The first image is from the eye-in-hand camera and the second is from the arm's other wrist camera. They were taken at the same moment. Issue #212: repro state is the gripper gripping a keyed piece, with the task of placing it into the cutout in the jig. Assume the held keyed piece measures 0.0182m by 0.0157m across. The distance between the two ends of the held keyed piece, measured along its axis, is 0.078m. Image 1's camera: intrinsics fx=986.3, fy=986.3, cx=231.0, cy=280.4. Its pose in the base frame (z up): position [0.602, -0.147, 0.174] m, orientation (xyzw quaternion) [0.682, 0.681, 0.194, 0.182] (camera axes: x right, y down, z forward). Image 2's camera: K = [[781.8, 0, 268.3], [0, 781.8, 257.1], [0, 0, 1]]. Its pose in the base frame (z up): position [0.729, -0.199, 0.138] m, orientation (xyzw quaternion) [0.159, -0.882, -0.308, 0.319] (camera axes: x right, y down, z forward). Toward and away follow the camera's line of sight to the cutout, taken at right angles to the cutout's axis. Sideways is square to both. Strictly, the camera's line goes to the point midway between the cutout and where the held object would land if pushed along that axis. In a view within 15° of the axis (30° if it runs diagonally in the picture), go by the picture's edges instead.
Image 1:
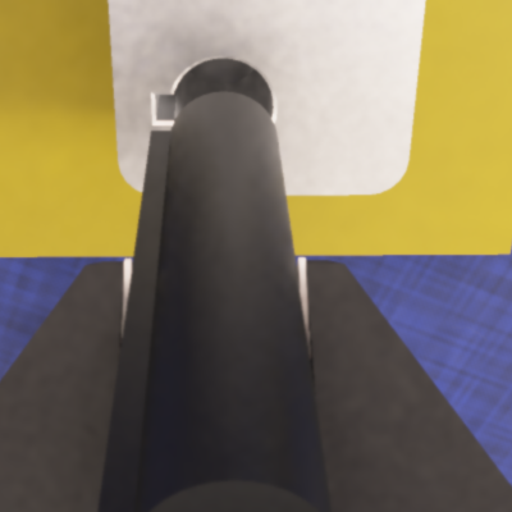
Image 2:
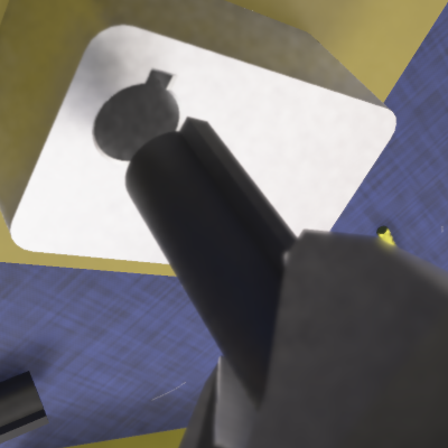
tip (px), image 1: [223, 143]
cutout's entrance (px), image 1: [222, 109]
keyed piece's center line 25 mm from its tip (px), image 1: [225, 225]
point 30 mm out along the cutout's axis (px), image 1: [224, 193]
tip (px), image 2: [170, 171]
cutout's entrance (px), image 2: [139, 125]
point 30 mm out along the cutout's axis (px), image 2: [210, 232]
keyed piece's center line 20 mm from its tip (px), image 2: [221, 248]
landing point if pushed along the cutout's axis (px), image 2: [139, 125]
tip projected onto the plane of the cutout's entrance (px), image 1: [222, 108]
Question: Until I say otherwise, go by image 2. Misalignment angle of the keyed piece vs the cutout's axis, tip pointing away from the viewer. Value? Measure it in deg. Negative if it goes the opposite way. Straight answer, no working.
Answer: 0
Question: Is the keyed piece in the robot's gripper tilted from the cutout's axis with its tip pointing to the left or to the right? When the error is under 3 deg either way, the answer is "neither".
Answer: neither
